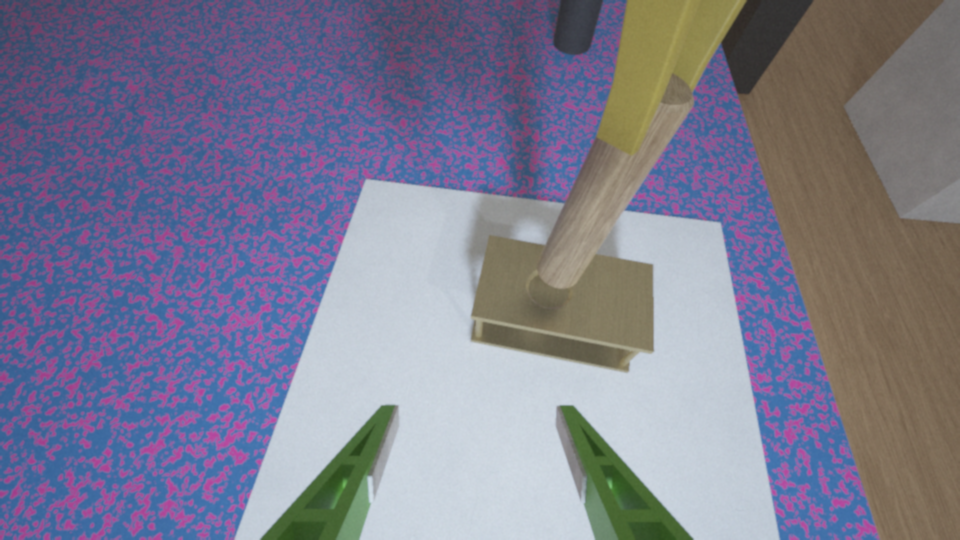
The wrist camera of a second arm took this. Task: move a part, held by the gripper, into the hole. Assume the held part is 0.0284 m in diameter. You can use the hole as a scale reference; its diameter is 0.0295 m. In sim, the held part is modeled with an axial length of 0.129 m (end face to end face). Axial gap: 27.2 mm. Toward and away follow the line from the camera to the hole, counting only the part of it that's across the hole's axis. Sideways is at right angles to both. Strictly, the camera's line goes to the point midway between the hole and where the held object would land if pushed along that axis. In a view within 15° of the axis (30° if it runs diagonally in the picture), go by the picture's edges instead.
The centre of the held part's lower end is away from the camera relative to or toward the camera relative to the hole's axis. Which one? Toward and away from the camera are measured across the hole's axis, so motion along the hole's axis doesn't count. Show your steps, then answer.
Tip at [557, 271], hole at [549, 287]
Gap along the axis ≈ 27.2 mm
Pushed straight in, it lands at [549, 290]
Its miss has a component of 2.8 px toward the camera
Scale that way ≈ 1.23 px/mm
Offset = 2.8 / 1.23 = 2.3 mm
Answer: Toward

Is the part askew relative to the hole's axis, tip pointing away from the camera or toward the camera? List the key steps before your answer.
Tip at [557, 271]
50 mm back along its center line: [585, 220]
If it were straight, that would be at [575, 224]
The difference has a component of 7.7 px away from the camera
At about 1.46 px/mm, that's 7.7 / 1.46 = 5.3 mm
Its top leans asin(5.3 / 50) = 6° that way, so its tip points toward the camera
Answer: Toward

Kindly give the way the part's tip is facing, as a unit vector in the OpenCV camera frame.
[-0.14, 0.53, 0.84]

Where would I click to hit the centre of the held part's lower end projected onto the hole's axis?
[557, 268]
